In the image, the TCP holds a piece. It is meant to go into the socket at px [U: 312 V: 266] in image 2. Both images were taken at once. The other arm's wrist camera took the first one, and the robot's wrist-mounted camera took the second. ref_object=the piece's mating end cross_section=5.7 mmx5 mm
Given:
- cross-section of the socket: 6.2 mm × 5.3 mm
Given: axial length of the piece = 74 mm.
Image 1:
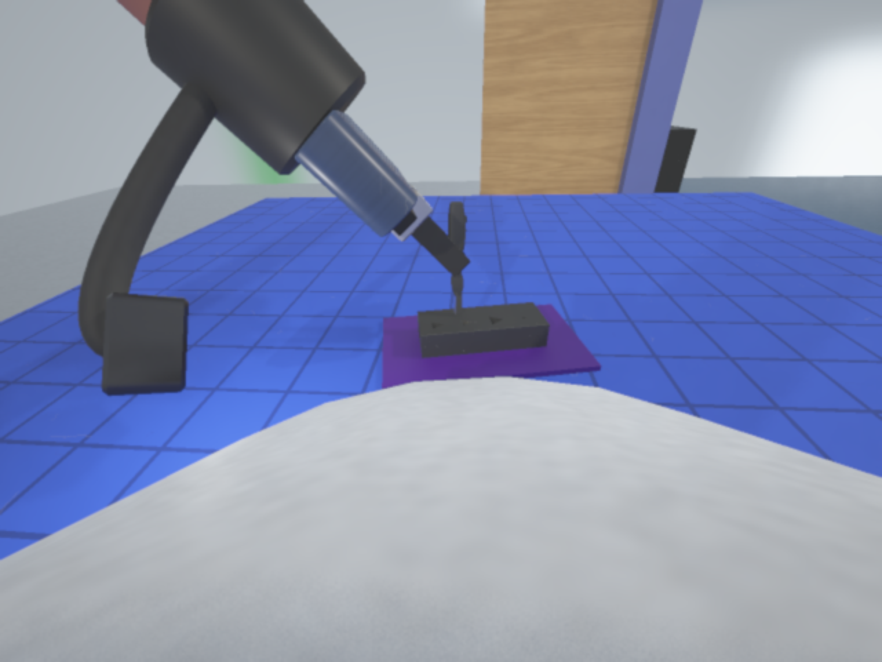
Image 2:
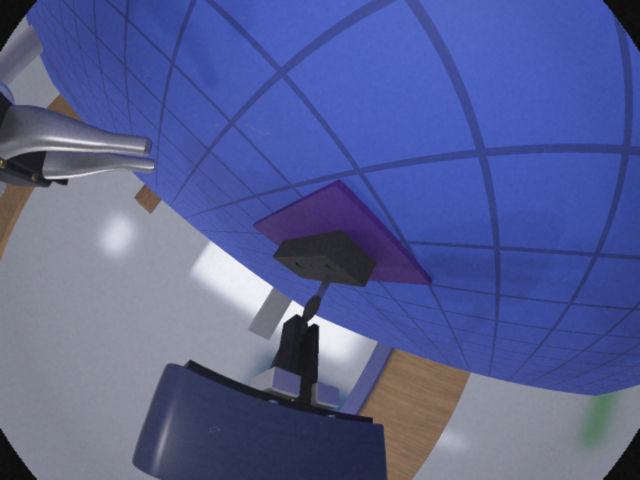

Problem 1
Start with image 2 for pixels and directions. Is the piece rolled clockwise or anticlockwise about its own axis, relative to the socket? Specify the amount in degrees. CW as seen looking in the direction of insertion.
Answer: Unclear from this view: somewhere between 7.0° clockwise and 37.0° anticlockwise. I'd look again from closer, or from another side.
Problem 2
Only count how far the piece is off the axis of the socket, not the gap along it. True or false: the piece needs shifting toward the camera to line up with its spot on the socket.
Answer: True
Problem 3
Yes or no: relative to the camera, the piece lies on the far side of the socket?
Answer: Yes
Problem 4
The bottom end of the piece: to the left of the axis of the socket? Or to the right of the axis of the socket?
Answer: Right
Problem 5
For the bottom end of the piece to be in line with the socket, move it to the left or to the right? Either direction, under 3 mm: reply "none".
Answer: Left
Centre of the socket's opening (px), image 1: [465, 322]
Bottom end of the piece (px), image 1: [457, 314]
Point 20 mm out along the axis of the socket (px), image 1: [465, 295]
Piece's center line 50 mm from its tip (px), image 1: [456, 242]
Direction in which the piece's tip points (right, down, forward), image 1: [0.03, 0.87, 0.50]
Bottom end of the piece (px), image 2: [327, 276]
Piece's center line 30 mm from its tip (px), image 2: [306, 317]
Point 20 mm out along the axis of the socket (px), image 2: [297, 293]
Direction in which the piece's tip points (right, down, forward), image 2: [0.46, -0.82, 0.34]
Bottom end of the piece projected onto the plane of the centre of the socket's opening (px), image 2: [328, 276]
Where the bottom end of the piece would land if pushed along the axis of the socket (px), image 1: [457, 314]
